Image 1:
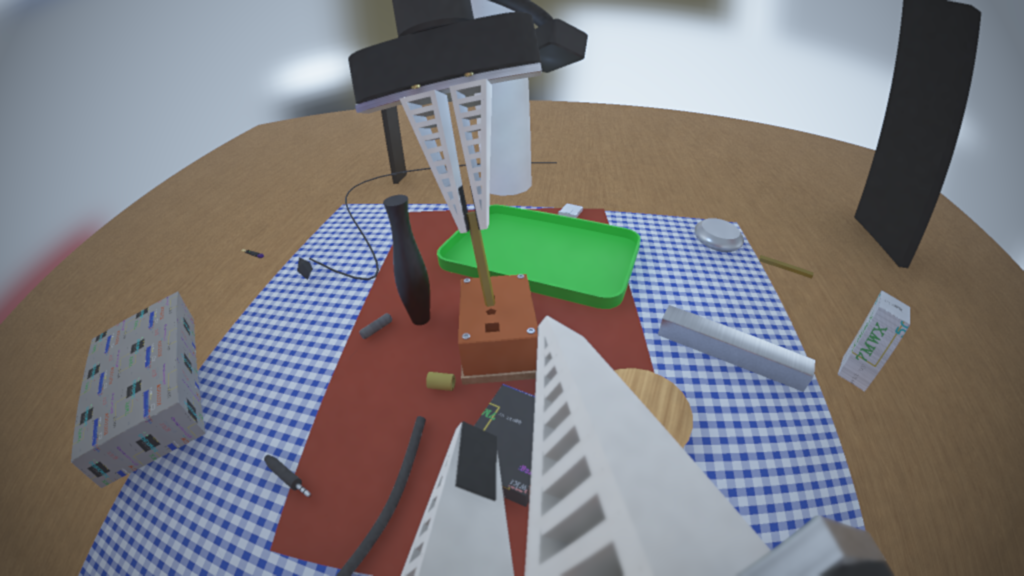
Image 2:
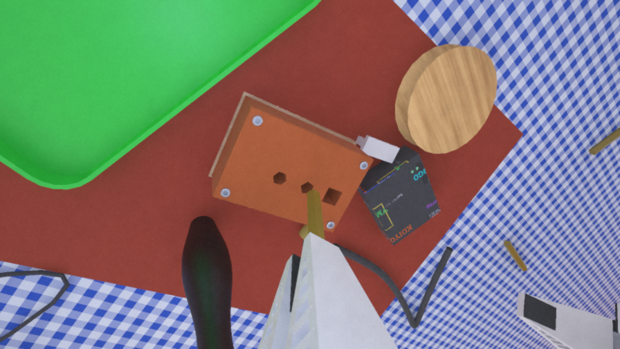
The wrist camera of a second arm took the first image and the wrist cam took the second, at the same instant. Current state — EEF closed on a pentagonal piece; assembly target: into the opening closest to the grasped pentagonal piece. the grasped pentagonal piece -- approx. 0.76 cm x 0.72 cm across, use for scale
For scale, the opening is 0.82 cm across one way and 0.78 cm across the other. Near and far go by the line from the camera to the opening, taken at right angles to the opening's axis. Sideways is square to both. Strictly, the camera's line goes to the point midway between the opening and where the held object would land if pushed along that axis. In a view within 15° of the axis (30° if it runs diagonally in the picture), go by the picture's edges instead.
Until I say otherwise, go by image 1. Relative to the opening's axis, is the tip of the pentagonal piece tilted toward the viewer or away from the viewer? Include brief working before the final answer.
If it were straight, the pentagonal piece would be seen about 54° from end-on
It's seen about 68° from end-on
Its back end leans 68 - 54 = 14° away from the viewer, so its tip points toward the viewer
Answer: toward
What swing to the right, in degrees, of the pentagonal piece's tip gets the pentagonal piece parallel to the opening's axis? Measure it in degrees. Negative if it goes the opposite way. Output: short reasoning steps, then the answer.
Tip at (490, 304)
50 mm back along its center line: (476, 237)
If it were straight, that would be at (485, 242)
The difference has a component of 8.5 px to the left
At about 1.5 px/mm, that's 8.5 / 1.5 = 5.7 mm
Its back end leans asin(5.7 / 50) = 7° that way, so its tip points to the right
Answer: -7
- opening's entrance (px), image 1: (491, 311)
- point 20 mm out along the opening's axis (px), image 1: (489, 289)
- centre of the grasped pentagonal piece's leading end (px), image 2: (313, 194)
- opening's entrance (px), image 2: (306, 188)
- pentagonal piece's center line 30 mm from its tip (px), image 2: (315, 223)
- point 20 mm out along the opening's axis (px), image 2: (316, 203)
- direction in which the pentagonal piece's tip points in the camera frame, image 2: [-0.02, -0.41, 0.91]
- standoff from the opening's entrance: 7.8 mm
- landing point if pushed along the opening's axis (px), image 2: (309, 188)
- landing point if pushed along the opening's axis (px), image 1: (491, 313)
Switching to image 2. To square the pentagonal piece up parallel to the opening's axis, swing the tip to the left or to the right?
left
